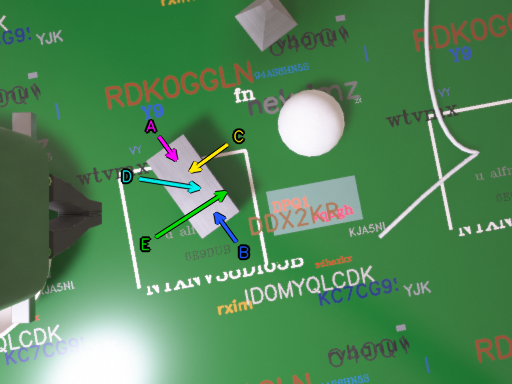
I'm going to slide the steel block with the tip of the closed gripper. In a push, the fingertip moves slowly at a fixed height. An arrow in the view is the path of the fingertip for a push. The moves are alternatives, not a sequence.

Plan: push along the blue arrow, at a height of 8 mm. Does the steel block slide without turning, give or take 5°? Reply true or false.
true

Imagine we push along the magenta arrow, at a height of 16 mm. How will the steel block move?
It slides along with almost no turn.
